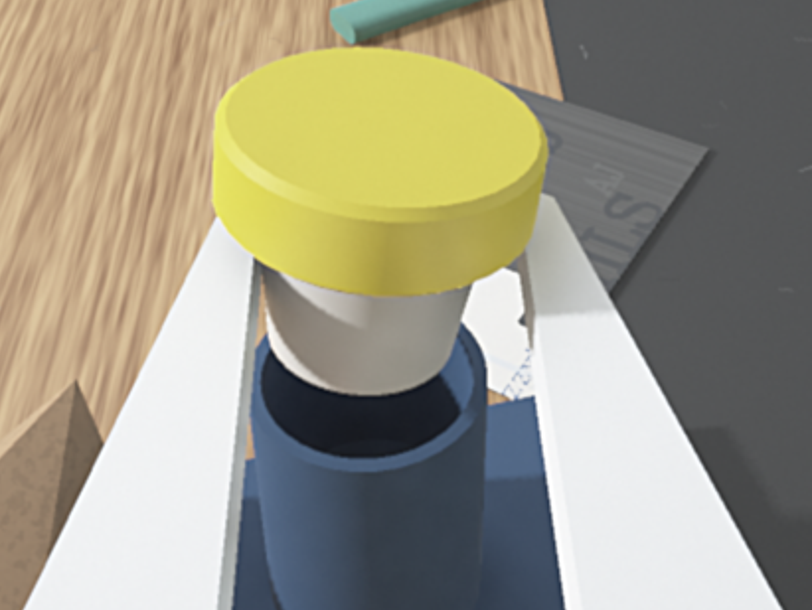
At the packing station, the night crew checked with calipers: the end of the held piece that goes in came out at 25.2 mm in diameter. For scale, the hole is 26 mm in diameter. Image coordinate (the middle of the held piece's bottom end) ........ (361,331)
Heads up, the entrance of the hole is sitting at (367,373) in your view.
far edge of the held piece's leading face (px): (357,275)
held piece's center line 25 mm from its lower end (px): (381,148)
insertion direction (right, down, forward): [0.00, 0.81, 0.58]
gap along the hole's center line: 9.3 mm
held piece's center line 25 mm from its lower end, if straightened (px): (353,161)
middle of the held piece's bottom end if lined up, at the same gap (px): (364,319)
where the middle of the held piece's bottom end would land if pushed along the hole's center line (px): (363,386)

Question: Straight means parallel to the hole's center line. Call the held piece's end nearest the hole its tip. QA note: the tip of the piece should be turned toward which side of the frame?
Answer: Right

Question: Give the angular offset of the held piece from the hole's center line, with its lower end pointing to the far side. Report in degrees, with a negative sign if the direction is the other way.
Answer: -6

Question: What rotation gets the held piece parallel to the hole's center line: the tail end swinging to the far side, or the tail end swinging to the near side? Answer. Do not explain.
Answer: near side

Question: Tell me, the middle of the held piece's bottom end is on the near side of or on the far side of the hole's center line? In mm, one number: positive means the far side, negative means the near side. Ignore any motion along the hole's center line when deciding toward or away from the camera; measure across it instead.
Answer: -2.0

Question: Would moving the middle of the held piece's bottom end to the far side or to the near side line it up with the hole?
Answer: far side
